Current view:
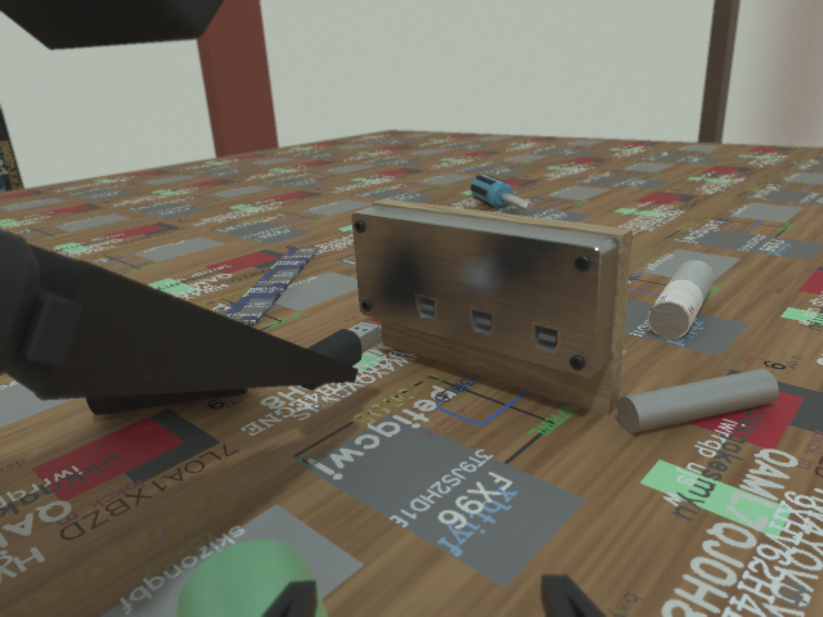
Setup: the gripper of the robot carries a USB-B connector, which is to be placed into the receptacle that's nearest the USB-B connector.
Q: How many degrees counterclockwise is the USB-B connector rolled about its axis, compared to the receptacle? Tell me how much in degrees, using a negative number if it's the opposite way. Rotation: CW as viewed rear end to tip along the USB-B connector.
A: 1
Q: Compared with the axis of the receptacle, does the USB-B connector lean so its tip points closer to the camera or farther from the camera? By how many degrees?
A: Farther, 5°
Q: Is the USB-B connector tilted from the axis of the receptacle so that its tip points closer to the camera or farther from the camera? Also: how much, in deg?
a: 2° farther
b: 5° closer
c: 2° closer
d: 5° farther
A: d
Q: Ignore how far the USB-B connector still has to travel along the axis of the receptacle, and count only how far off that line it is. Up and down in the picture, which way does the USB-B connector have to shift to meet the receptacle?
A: Down
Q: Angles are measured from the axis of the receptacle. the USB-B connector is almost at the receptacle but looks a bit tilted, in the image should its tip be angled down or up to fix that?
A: its tip should be angled down.
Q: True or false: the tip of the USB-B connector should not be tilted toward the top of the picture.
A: True
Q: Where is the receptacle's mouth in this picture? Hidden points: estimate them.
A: (426, 308)
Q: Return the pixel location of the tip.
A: (371, 332)
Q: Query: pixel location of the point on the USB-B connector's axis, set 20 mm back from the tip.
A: (335, 354)
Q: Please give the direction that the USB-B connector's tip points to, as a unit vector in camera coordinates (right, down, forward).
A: [0.56, -0.33, 0.76]
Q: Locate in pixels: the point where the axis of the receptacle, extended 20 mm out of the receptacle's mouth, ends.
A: (392, 325)
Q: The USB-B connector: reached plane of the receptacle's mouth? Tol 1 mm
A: No
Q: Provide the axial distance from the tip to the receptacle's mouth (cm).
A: 3.07 cm
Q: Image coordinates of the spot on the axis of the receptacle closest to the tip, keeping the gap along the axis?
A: (372, 335)
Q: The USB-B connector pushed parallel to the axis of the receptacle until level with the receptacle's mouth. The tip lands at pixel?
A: (424, 306)
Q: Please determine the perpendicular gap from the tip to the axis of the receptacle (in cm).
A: 0.09 cm
